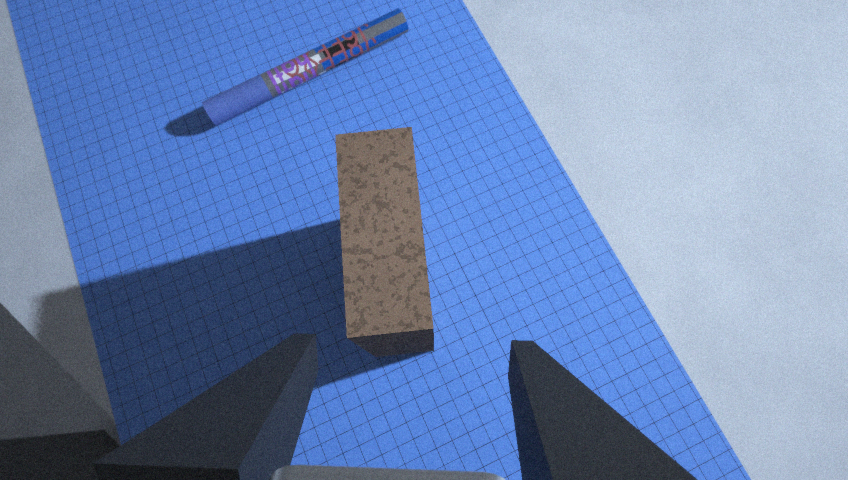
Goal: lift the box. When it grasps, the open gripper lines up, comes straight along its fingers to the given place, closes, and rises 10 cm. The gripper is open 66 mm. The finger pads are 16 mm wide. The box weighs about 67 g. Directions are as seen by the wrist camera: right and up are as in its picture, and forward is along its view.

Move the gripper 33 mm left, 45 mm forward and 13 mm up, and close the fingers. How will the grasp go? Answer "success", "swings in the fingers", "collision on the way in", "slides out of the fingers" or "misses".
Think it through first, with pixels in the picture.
Open fingertips: (262, 299) and (414, 303)
Their height above the table: 71 mm
Way in: a finger hits the box at (410, 330).
Answer: collision on the way in

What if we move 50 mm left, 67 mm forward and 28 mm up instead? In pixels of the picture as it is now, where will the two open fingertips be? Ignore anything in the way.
(242, 262) and (380, 266)

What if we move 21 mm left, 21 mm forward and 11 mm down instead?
(274, 368) and (446, 373)

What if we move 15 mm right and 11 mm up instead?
(360, 320) and (553, 326)

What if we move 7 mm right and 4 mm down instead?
(338, 363) and (531, 370)

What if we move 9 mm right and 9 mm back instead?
(339, 357) and (543, 364)

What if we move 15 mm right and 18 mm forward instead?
(366, 341) and (541, 346)
